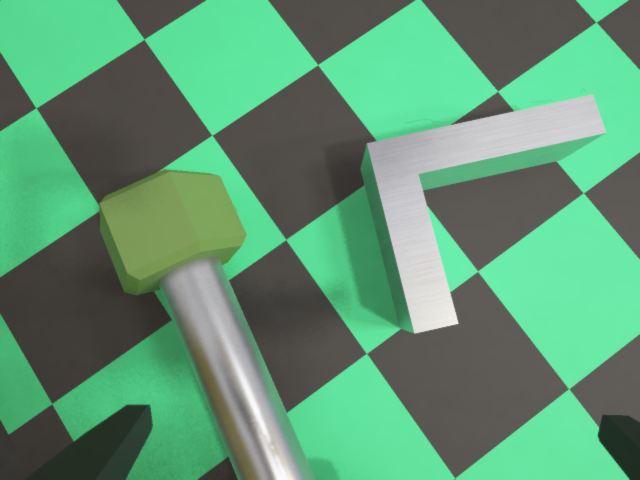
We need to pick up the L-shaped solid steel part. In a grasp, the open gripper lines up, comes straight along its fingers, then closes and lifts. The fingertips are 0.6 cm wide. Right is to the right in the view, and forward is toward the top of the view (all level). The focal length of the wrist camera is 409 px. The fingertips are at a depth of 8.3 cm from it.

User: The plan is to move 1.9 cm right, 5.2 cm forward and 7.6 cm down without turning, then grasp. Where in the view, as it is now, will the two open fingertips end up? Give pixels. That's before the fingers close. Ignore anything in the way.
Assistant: (283, 230) and (507, 233)

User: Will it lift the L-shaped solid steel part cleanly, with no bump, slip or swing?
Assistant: Yes.
